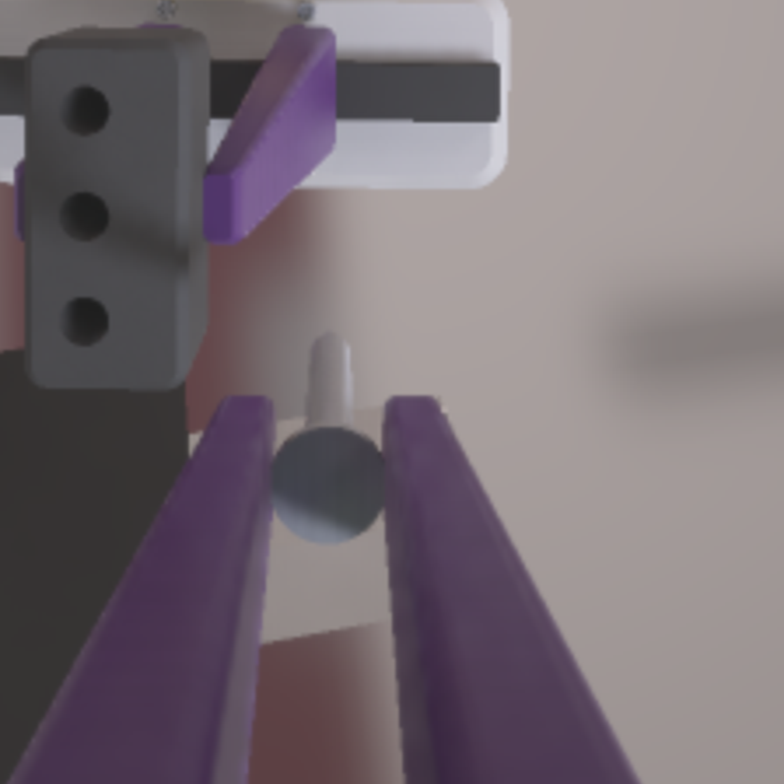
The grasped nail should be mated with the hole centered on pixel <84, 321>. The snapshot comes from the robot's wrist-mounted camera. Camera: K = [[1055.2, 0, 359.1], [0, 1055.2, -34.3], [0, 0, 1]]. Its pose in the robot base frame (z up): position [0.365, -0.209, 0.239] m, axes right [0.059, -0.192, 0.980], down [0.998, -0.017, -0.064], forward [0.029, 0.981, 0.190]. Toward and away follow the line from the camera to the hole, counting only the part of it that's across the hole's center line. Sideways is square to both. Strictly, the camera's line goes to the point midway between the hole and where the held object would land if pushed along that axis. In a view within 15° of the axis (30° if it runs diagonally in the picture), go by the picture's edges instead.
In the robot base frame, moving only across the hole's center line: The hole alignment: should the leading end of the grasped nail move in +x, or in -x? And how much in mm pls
2 mm -x

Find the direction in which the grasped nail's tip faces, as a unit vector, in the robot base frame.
[0.02, 0.99, 0.17]

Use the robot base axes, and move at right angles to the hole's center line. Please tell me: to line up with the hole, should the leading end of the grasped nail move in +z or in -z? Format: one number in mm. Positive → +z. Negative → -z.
-30

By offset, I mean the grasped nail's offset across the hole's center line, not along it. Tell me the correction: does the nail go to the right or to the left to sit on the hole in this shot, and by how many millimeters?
To the left, 28 millimeters

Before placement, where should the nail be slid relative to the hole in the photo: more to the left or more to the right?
It should be slid more to the left.

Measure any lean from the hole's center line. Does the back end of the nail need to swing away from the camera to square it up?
Yes

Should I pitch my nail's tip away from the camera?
No.

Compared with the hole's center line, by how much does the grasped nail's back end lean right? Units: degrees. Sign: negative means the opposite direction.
1.6

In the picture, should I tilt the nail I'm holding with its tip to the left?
No

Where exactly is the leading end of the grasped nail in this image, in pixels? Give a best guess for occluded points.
(330, 332)

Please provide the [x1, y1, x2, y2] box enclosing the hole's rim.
[59, 296, 108, 346]

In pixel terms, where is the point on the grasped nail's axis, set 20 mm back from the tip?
(329, 402)

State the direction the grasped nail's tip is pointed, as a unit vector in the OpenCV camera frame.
[-0.02, -0.01, 1.00]

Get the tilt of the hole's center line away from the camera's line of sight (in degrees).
24.9

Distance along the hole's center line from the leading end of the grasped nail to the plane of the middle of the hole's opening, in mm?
3 mm

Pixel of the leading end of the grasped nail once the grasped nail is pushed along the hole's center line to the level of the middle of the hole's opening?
(330, 324)

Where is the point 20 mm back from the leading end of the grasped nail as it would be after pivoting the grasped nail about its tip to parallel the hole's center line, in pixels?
(321, 406)

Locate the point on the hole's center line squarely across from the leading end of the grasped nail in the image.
(77, 329)
